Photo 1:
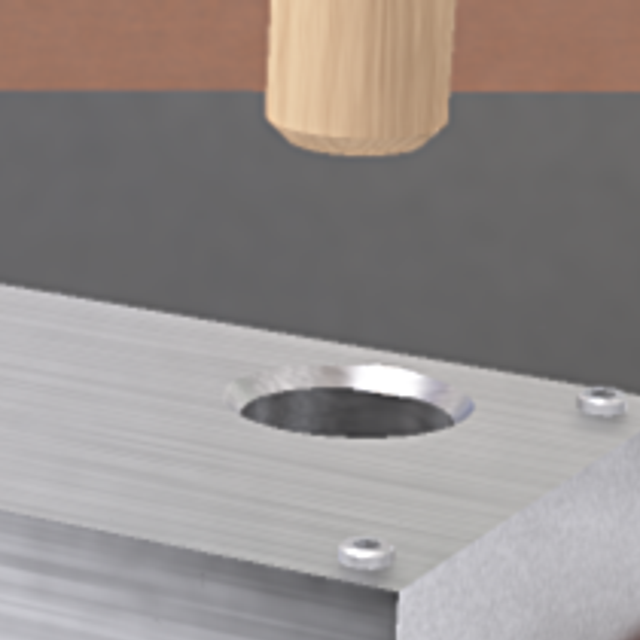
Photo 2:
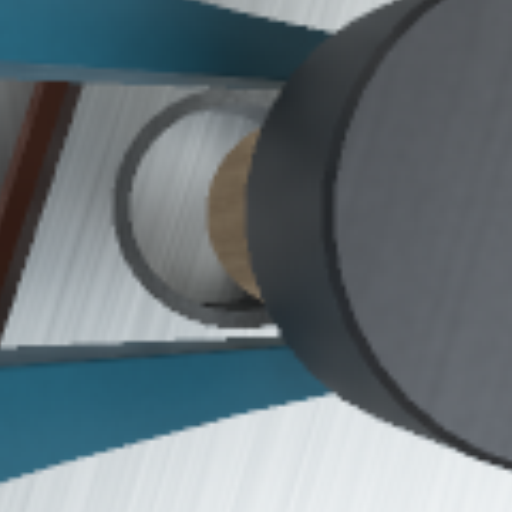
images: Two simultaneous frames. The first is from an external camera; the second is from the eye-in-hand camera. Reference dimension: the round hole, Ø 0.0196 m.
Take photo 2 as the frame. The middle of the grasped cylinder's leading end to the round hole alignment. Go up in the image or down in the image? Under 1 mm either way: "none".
none
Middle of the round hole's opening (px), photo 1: [347, 400]
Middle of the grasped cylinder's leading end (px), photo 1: [355, 139]
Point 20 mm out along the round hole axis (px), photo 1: [360, 187]
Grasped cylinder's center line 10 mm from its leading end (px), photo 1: [361, 27]
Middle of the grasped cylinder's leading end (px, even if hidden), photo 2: [302, 213]
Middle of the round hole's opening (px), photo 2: [242, 207]
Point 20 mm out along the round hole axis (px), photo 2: [277, 206]
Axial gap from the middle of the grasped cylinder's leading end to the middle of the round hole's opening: 24.6 mm
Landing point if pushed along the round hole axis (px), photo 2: [256, 213]
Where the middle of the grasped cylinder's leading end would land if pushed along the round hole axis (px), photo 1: [339, 404]
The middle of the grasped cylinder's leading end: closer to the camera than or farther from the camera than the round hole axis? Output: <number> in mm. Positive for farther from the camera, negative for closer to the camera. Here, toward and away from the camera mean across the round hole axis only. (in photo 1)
-1.2
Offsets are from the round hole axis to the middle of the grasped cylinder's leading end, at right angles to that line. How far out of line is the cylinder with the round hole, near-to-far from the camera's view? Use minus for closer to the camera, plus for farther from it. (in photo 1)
-1.2 mm
